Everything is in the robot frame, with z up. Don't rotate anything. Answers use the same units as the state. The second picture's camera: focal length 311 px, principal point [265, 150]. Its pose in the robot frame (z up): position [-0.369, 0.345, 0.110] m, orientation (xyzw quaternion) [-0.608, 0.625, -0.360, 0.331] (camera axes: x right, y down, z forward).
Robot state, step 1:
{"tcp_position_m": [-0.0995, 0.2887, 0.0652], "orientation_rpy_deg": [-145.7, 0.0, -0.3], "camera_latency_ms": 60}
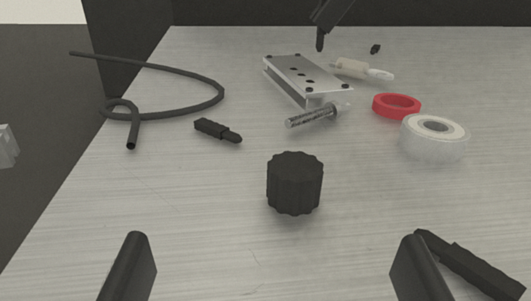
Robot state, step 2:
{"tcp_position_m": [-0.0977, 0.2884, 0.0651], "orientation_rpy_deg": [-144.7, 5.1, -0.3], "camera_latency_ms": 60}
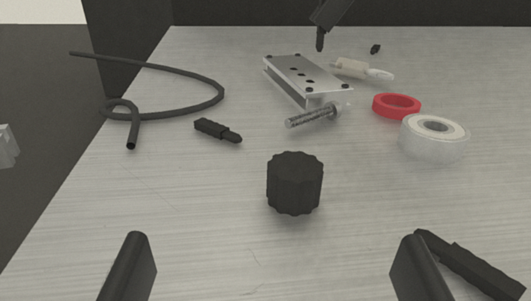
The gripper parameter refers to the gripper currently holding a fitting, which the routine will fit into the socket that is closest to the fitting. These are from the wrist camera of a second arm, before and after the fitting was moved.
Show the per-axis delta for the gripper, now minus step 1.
[0.0018, -0.0003, -0.0001]
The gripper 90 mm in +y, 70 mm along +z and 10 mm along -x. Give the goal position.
[-0.1077, 0.3784, 0.1351]
